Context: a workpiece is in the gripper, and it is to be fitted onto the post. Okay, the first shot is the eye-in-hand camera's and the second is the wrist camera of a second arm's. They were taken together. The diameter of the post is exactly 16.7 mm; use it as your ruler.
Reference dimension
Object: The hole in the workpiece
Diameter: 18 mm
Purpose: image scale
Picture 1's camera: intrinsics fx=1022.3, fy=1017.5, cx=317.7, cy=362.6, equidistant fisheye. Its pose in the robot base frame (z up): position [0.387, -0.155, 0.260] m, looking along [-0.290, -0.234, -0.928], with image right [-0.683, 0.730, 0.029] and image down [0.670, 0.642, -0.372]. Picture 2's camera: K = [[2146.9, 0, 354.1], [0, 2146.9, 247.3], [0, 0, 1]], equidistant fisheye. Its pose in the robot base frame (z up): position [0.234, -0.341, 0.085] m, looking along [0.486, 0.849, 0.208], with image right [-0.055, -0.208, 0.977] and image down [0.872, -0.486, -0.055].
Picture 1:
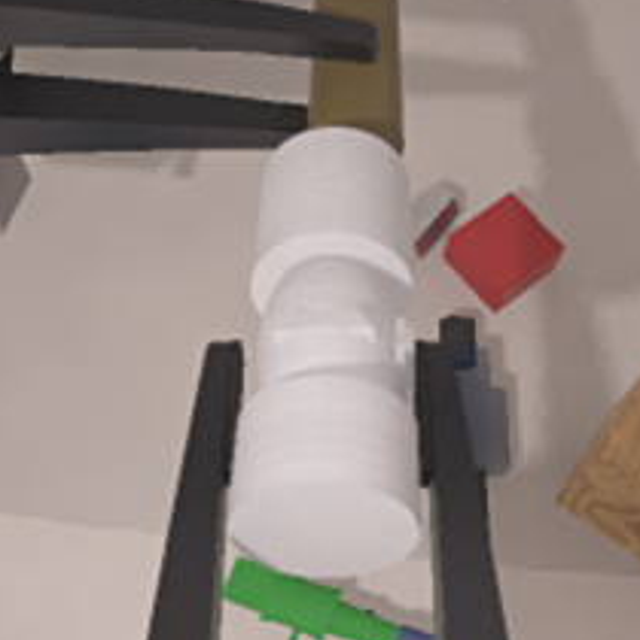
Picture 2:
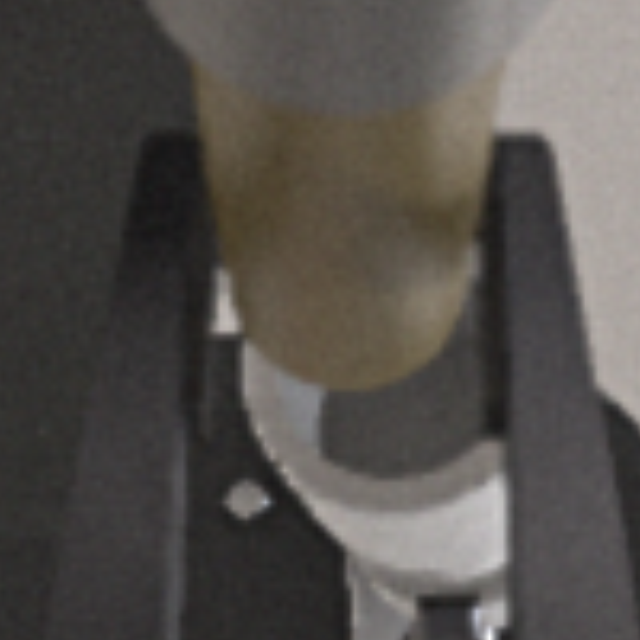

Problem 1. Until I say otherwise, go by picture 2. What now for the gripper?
Tilt the workpiece's tail end 8.1 degrees left, pivoting on its leading end. Shift the workpiece 3.8 mm left and 2.7 mm to the far side. Then push it straight on.
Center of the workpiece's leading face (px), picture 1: (336, 184)
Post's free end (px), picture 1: (355, 144)
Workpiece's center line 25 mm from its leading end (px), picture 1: (332, 297)
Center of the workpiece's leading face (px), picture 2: (394, 362)
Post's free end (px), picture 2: (346, 276)
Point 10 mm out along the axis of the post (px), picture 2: (346, 317)
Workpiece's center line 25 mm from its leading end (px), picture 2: (428, 439)
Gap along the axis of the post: 12.3 mm
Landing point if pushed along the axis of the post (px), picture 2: (398, 315)
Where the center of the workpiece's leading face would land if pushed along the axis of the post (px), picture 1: (337, 130)
